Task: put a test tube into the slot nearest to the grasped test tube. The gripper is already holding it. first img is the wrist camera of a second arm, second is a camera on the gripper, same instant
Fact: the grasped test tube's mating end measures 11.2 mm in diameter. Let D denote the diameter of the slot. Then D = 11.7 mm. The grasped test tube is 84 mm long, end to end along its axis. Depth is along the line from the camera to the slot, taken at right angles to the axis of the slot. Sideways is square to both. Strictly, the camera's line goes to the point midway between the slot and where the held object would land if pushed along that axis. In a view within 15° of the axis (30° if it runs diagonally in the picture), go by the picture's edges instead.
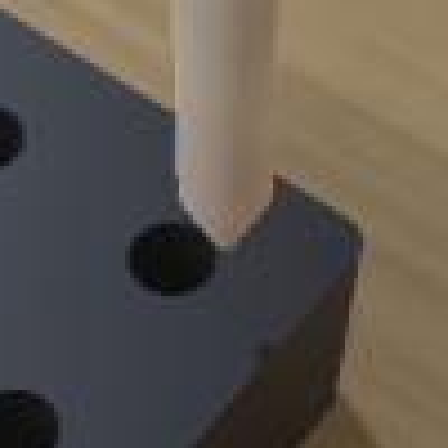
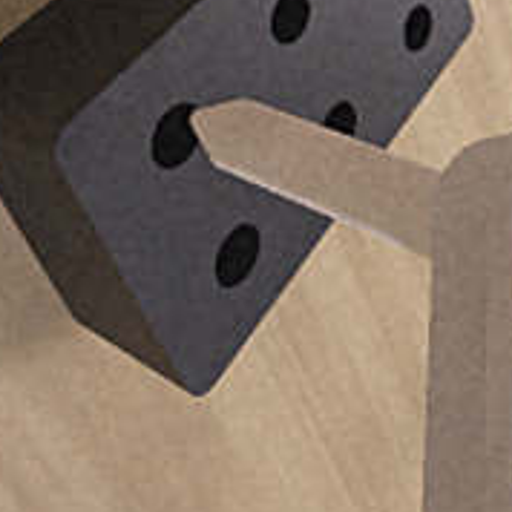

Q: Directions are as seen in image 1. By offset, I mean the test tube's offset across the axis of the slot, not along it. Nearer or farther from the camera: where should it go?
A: farther

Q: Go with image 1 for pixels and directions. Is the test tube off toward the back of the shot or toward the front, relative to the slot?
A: Toward the front

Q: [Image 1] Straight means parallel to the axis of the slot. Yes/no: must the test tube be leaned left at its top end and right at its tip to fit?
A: no

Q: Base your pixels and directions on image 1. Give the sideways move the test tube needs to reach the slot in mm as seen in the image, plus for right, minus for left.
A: -6.7 mm
